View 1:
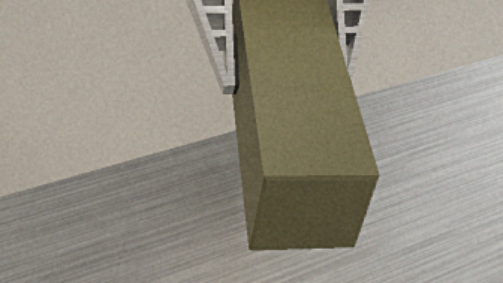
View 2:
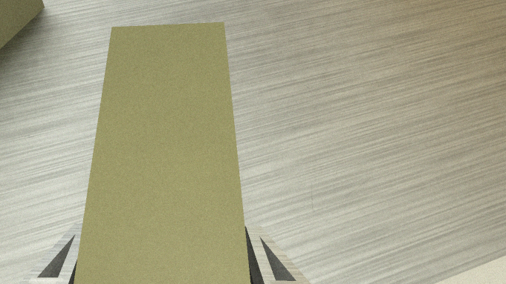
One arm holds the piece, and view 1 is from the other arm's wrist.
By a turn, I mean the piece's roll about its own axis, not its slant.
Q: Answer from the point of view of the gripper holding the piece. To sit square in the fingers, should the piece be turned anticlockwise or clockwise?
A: clockwise
